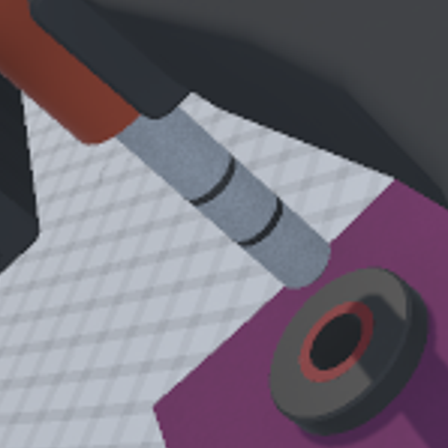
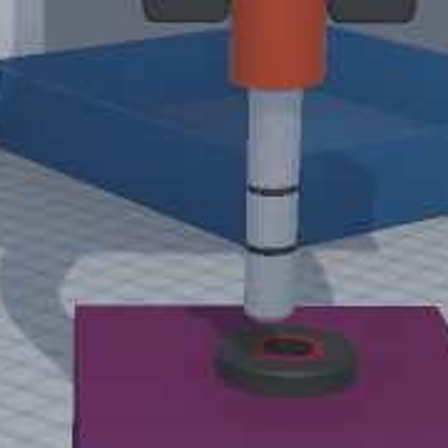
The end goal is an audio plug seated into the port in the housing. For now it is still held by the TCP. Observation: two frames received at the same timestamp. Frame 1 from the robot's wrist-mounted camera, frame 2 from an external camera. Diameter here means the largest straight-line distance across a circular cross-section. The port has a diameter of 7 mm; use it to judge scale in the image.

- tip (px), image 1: [311, 268]
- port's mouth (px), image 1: [336, 341]
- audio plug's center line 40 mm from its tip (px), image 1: [47, 32]
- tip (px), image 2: [268, 316]
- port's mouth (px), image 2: [287, 347]
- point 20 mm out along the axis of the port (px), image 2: [298, 199]
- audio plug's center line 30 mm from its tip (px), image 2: [276, 79]
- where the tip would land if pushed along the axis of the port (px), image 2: [265, 360]
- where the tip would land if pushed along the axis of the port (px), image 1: [345, 296]
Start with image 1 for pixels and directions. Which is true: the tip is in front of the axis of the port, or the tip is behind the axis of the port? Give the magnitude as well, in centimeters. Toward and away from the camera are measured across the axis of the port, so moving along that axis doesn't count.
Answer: behind, 0.38 cm
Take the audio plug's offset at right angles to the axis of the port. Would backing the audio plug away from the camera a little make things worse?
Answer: Yes
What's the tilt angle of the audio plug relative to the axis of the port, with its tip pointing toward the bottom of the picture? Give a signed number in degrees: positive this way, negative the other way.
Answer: 2
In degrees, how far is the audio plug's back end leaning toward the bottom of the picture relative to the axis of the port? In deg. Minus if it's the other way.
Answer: -2
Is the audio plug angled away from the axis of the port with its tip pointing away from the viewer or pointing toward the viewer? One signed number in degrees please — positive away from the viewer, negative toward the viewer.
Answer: 1
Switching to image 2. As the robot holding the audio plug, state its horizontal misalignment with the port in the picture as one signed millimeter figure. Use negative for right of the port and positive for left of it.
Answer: +2.7 mm
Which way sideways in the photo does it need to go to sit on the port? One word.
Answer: right
